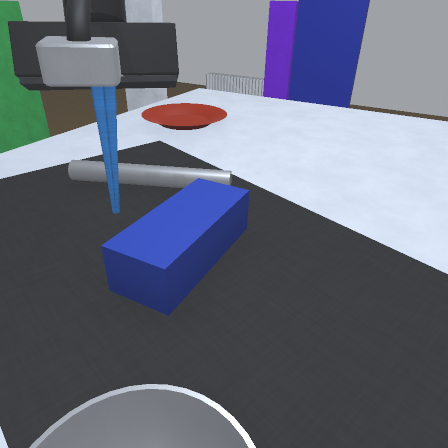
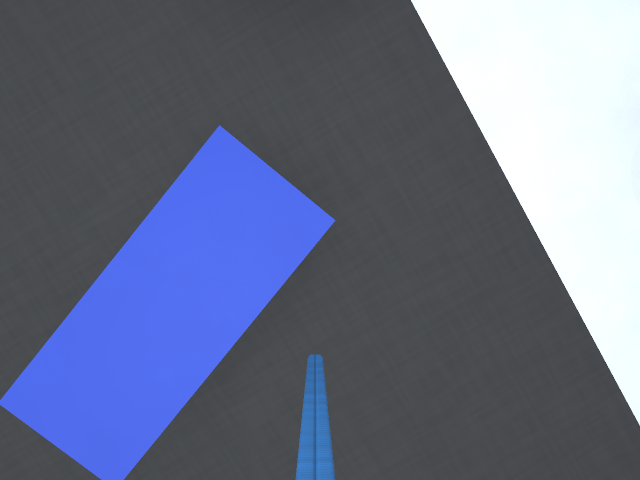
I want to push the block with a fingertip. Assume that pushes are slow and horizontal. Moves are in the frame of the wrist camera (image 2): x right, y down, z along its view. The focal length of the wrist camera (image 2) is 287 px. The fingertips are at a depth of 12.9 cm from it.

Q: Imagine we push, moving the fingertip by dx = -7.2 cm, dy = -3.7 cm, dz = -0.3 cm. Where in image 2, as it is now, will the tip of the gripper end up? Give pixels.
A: (150, 277)

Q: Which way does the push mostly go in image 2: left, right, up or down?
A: left

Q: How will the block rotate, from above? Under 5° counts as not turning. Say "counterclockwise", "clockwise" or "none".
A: counterclockwise

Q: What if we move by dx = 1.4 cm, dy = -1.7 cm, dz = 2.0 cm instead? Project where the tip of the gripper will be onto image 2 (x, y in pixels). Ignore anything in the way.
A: (343, 308)

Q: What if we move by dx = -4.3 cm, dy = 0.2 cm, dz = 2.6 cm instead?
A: (236, 341)

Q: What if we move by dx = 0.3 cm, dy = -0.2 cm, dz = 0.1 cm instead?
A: (322, 351)

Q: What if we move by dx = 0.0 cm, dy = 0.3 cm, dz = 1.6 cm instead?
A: (315, 351)
